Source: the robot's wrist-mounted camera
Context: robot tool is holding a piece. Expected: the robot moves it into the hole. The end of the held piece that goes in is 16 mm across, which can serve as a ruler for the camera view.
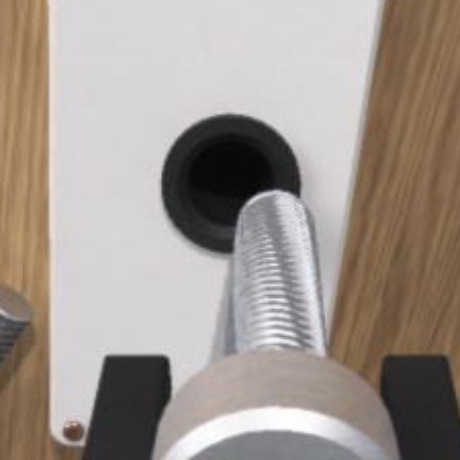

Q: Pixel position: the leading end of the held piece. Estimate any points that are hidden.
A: (275, 227)
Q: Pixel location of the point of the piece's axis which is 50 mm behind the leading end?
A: (275, 342)
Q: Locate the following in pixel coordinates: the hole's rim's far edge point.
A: (236, 230)
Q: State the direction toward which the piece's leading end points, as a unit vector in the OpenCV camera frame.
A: [0.00, -0.52, 0.85]
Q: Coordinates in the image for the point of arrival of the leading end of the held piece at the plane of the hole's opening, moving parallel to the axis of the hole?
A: (275, 223)
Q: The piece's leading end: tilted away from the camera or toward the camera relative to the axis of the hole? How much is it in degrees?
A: 0°
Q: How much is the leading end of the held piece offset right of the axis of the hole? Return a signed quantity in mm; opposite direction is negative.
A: 8.0
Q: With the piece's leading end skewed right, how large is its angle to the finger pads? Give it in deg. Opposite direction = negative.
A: 0
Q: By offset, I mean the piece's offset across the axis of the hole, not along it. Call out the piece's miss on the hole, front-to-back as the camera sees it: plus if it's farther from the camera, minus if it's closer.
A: +8.1 mm
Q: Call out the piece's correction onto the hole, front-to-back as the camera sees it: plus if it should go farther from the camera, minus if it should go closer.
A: -8.1 mm
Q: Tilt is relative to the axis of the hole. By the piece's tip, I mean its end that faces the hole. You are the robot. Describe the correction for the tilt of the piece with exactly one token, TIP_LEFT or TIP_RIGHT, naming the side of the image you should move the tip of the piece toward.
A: TIP_LEFT
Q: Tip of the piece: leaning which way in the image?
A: Right
